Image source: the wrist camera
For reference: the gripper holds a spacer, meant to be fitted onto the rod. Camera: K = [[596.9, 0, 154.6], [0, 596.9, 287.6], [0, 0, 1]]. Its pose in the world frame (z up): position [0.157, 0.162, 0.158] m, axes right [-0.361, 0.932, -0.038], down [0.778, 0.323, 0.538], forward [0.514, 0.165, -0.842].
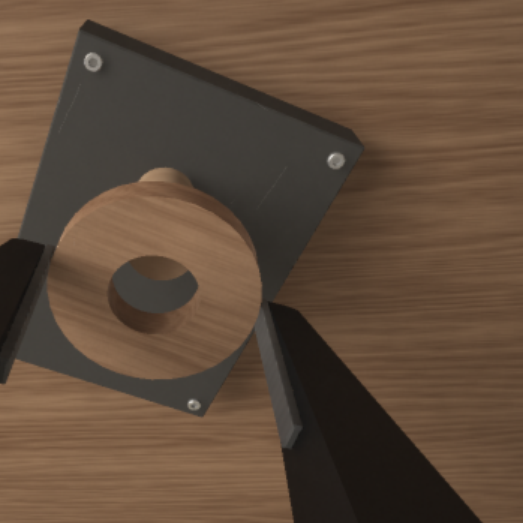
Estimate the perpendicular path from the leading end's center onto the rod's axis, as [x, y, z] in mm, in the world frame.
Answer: [-5.4, -0.9, 0.0]
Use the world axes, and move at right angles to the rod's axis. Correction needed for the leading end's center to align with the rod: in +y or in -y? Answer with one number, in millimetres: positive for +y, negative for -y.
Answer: -1
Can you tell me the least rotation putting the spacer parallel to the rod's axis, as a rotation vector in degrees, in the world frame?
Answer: [-2, 1, 0]
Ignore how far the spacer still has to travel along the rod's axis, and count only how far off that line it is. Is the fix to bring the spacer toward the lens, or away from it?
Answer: Toward the lens, 5 mm.
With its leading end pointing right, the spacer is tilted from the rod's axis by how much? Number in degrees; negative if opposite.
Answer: 1
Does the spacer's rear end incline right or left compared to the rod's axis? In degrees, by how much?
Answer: left, 1 deg
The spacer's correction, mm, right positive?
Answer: 1 mm
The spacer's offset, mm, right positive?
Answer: -1 mm
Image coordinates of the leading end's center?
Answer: (155, 276)
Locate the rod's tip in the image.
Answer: (161, 250)
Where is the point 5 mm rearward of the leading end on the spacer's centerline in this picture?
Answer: (154, 287)
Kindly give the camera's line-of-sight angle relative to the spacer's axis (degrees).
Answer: 30 deg
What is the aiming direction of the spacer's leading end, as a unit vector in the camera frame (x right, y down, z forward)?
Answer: [0.06, -0.52, 0.85]
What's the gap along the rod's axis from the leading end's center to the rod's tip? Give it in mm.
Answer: 3 mm
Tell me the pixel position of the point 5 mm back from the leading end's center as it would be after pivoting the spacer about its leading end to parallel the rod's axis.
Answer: (155, 288)
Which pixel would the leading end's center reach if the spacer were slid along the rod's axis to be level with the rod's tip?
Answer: (156, 270)
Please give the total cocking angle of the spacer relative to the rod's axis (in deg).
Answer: 2 deg
